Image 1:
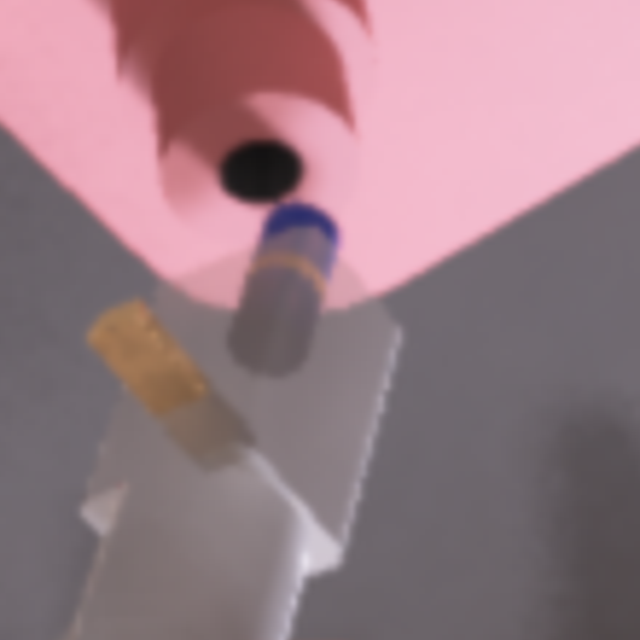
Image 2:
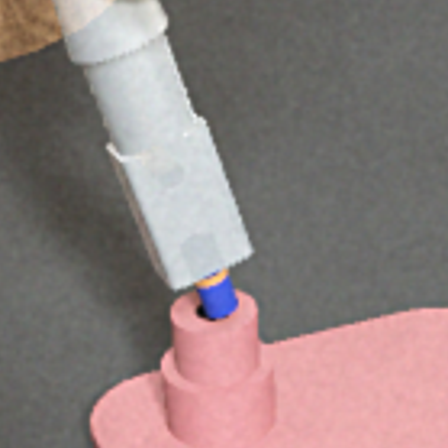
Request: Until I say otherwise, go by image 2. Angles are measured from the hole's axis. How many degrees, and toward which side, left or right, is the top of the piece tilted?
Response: 16.1 degrees, left

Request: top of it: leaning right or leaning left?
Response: left

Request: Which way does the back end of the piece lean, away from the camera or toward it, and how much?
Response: Away from the camera, 5.8 degrees.

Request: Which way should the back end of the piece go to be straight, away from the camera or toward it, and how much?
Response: Toward the camera, 5.8 degrees.

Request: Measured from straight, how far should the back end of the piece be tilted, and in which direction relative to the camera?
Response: 5.8°, toward the camera

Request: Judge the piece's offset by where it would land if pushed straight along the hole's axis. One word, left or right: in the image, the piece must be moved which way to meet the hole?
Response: left

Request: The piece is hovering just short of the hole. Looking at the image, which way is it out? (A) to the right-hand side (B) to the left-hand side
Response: A

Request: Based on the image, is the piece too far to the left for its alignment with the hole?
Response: No

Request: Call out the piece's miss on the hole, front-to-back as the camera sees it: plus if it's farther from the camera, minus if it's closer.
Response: -3.5 mm

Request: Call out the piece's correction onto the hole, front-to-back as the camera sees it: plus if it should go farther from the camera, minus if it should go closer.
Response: +3.5 mm
